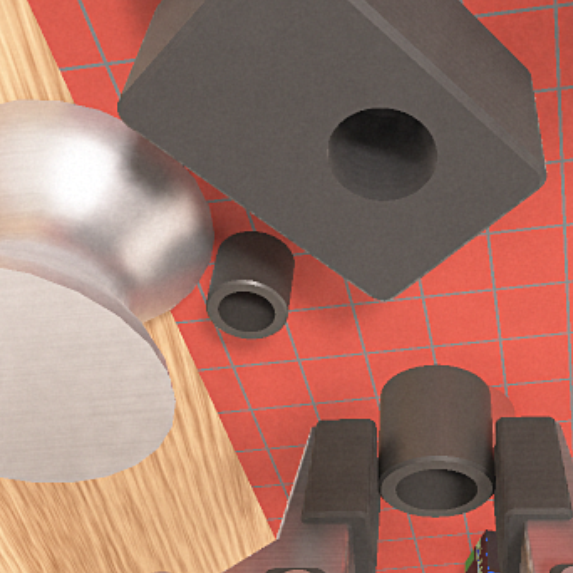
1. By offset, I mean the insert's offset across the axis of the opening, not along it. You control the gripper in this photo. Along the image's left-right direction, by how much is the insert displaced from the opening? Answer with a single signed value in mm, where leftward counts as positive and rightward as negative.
-8.6 mm
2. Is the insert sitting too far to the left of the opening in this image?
No
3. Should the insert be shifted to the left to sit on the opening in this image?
Yes
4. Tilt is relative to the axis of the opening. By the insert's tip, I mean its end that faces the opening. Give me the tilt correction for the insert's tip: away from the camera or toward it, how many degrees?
Away from the camera, 6°
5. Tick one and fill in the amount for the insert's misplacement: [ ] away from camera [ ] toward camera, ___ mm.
Away from camera, 21.5 mm
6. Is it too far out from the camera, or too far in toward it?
Too far out from the camera, 21.5 mm.
